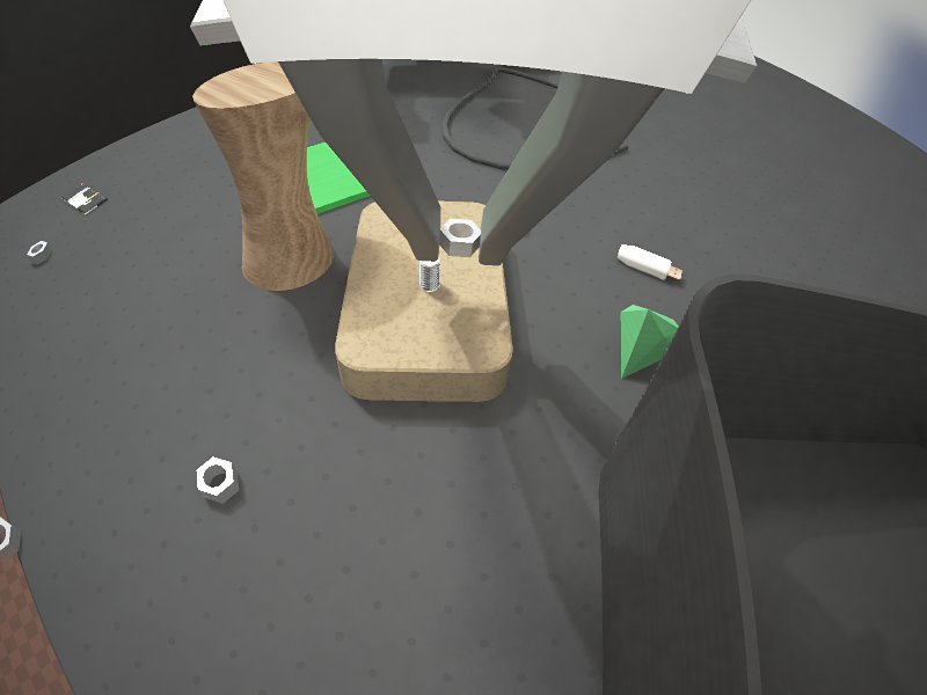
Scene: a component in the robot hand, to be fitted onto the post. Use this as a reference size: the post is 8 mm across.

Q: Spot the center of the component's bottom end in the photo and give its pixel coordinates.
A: (459, 245)

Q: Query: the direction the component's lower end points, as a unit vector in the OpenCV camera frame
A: [-0.11, 0.63, 0.77]

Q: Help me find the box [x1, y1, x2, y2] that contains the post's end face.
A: [419, 252, 440, 265]

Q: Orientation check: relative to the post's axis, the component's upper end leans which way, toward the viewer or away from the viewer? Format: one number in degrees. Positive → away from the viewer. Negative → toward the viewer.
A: -1

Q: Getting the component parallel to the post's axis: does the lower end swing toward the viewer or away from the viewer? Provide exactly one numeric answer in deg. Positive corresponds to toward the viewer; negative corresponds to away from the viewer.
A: +1

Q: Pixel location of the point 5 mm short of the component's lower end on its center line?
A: (460, 234)

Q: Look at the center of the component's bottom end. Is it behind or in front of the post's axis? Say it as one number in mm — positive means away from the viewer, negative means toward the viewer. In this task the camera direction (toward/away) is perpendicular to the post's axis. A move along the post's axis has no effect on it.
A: -5.0

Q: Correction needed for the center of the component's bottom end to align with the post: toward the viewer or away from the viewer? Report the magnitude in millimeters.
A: 5.0 mm away

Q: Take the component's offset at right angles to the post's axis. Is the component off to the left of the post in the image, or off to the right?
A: It's off to the right.

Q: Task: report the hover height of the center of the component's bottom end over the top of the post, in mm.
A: 11.0

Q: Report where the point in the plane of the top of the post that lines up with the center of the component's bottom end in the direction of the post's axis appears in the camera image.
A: (457, 269)

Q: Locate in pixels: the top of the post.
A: (430, 259)
